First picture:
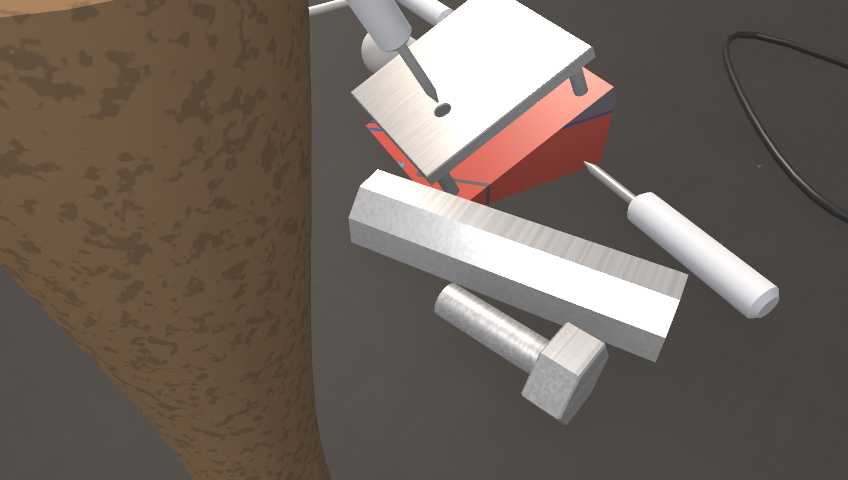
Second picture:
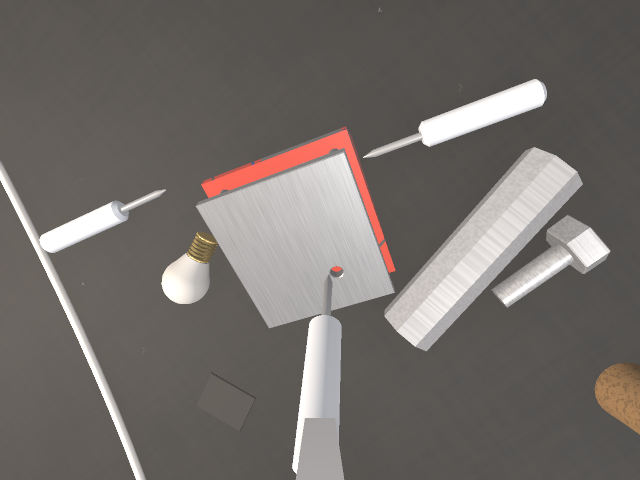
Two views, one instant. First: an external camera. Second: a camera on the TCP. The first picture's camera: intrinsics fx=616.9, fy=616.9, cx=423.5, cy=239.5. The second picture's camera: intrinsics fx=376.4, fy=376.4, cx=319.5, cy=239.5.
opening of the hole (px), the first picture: (442, 110)
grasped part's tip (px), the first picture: (438, 102)
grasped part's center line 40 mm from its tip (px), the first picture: (377, 11)
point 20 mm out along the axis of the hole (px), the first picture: (418, 67)
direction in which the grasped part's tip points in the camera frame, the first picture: [0.47, 0.52, 0.71]
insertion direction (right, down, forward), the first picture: [0.40, 0.51, 0.76]
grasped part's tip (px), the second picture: (328, 274)
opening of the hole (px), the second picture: (336, 272)
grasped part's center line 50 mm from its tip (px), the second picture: (321, 374)
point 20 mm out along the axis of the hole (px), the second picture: (337, 302)
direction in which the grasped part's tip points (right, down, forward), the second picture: [0.06, -0.56, 0.82]
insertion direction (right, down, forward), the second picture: [0.02, -0.50, 0.87]
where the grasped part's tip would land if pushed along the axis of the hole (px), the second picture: (328, 273)
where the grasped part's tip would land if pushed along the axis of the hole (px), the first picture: (439, 104)
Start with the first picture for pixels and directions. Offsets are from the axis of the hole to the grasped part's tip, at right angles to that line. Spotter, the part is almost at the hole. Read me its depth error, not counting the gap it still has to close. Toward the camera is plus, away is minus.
-3.4 mm
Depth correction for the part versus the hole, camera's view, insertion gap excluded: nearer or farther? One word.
nearer
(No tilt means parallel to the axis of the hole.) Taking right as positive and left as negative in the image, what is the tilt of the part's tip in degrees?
4°
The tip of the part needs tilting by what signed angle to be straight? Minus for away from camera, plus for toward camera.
-3°
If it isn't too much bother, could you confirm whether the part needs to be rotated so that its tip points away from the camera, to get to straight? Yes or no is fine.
Yes
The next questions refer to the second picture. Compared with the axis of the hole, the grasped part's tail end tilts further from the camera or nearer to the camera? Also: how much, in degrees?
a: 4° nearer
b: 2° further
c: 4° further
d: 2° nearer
c
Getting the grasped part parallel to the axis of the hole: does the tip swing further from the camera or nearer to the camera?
further
